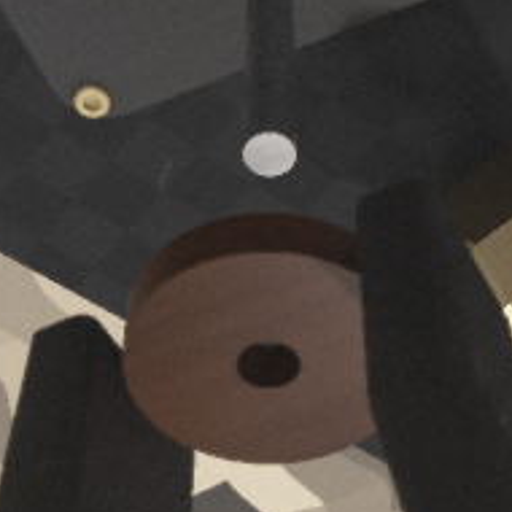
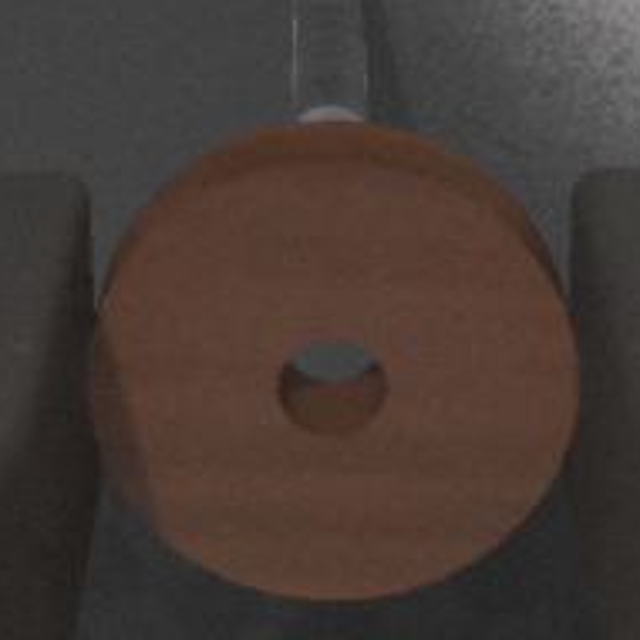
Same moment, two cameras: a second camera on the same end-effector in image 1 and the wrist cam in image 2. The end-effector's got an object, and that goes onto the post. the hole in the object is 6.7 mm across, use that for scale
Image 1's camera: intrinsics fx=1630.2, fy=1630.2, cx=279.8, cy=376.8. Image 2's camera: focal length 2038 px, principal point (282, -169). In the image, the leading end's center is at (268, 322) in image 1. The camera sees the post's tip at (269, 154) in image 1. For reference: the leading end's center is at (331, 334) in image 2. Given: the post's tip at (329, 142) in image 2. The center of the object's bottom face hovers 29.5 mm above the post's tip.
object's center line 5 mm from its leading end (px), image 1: (268, 355)
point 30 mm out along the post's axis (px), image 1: (268, 325)
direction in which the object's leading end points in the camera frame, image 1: [0.00, -0.70, 0.72]
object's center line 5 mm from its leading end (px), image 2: (331, 375)
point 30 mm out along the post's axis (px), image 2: (331, 340)
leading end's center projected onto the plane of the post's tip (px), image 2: (329, 141)
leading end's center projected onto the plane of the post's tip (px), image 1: (270, 155)
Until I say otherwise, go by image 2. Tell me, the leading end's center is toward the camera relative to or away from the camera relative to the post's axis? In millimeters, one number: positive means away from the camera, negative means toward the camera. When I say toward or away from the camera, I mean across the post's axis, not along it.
0
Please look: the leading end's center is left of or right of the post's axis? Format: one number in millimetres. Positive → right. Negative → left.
0
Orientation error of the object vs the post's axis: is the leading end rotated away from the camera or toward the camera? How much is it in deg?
0°
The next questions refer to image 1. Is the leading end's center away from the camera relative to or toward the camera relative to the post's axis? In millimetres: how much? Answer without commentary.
0 mm
